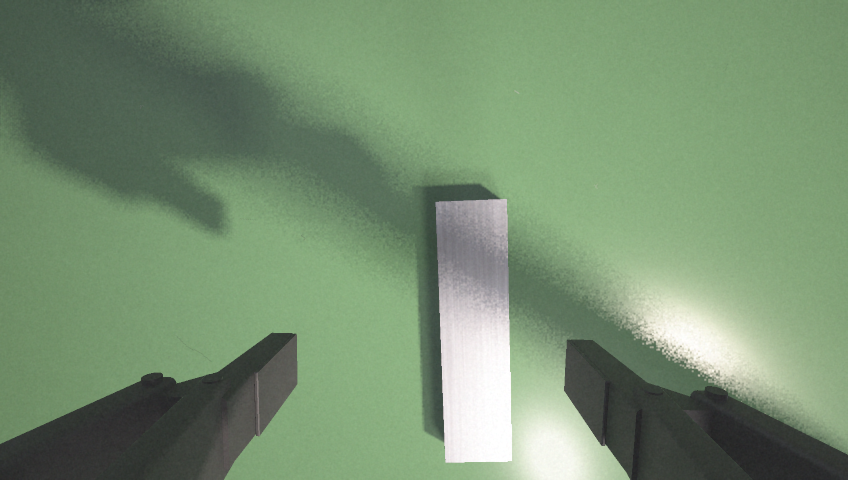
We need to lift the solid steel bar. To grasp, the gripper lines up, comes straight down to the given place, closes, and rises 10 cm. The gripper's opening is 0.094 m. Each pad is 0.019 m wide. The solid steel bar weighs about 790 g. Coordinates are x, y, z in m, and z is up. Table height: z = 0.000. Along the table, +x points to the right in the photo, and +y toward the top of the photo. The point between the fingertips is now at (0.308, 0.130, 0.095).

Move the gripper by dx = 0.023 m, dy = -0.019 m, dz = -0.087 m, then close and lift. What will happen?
It's held firmly, and lifts cleanly.
